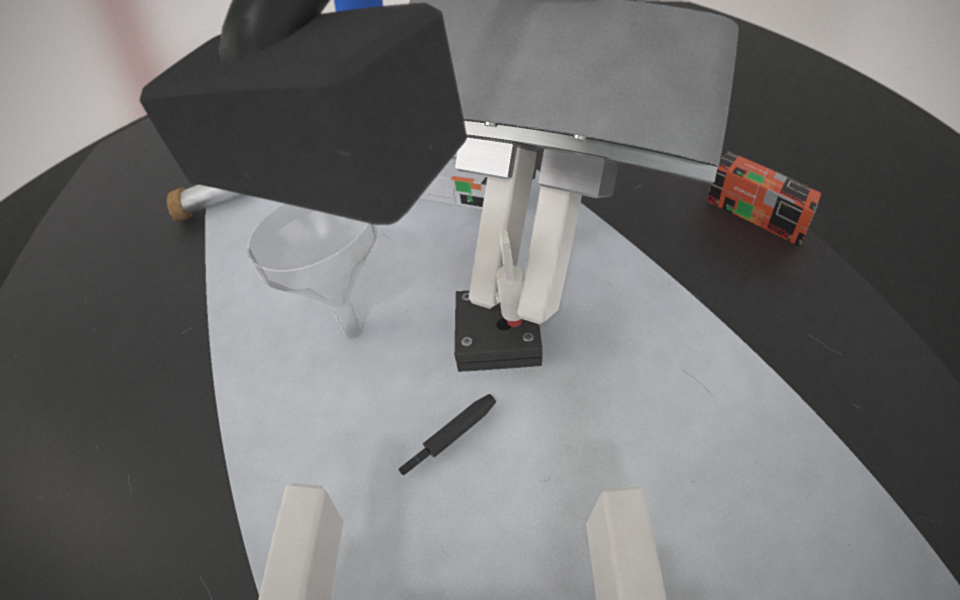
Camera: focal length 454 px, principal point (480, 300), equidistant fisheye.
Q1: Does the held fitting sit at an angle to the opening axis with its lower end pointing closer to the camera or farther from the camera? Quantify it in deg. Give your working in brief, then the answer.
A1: Lower end at (514, 321)
50 mm back along its center line: (504, 237)
If it were straight, that would be at (509, 227)
The difference has a component of 8.9 px closer to the camera
At about 1.8 px/mm, that's 8.9 / 1.8 = 4.9 mm
Its back end leans asin(4.9 / 50) = 6° that way, so its lower end points farther from the camera
So: farther, 6°
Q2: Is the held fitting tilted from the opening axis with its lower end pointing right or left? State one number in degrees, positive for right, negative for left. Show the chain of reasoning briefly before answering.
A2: Lower end at (514, 321)
50 mm back along its center line: (504, 237)
If it were straight, that would be at (509, 227)
The difference has a component of 5.6 px left
At about 2.9 px/mm, that's 5.6 / 2.9 = 1.9 mm
Its back end leans asin(1.9 / 50) = 2° that way, so its lower end points right
So: 2
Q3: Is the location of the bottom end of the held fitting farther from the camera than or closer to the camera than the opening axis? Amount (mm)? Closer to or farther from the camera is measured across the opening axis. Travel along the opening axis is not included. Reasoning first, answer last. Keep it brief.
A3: Lower end at (514, 321), opening at (504, 324)
Gap along the axis ≈ 2.3 mm
Pushed straight in, it lands at (514, 324)
Its miss has a component of 1.2 px closer to the camera
Scale that way ≈ 1.78 px/mm
Offset = 1.2 / 1.78 = 0.7 mm
So: closer, 0.7 mm
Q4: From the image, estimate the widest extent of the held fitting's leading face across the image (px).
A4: 14 px
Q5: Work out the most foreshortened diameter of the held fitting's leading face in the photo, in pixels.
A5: 12 px
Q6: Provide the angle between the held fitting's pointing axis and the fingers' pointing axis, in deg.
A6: 37°
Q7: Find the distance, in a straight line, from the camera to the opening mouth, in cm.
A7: 19.6 cm
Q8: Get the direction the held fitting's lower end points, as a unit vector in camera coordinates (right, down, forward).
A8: [0.13, 0.60, 0.79]
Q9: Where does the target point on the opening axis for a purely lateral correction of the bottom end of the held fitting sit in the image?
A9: (504, 320)
